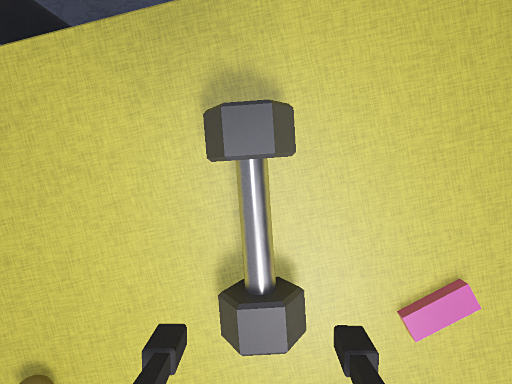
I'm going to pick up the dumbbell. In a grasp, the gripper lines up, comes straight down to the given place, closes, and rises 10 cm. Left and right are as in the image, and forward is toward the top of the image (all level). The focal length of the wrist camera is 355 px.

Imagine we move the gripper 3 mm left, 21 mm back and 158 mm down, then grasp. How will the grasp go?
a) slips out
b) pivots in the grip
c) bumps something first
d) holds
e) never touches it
b

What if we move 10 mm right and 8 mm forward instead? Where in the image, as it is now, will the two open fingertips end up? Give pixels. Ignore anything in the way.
(217, 311) and (364, 312)

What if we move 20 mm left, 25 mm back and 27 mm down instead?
(154, 359) and (270, 360)

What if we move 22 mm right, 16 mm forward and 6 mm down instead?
(252, 282) and (394, 283)

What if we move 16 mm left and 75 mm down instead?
(187, 265) and (275, 266)
